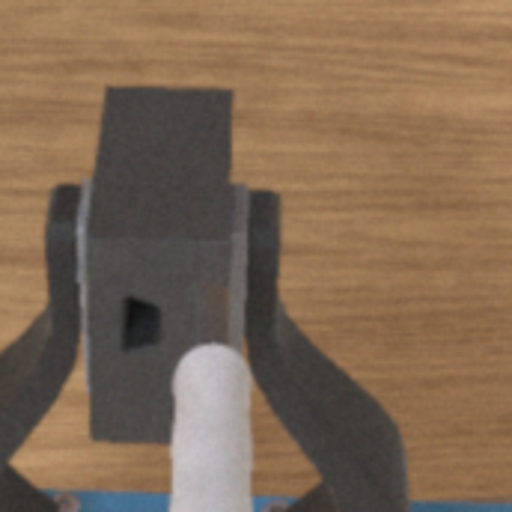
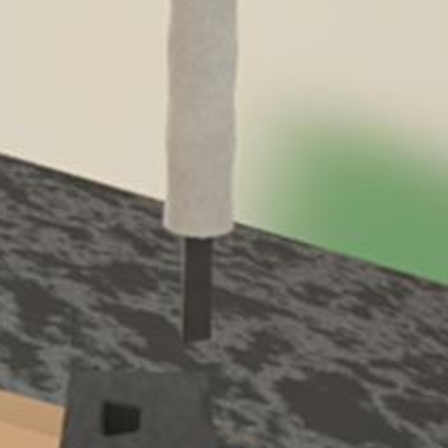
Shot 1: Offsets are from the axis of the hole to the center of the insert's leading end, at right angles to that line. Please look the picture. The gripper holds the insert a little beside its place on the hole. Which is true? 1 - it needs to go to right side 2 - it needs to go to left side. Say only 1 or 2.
2

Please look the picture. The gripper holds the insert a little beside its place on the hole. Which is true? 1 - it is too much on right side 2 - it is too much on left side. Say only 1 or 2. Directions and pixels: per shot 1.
1

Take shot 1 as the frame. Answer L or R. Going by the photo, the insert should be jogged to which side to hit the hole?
L

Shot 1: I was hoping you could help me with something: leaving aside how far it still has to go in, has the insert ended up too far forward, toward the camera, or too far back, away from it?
forward

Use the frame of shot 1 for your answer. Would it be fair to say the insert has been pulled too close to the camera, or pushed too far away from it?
pulled

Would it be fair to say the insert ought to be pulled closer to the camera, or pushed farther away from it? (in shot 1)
pushed
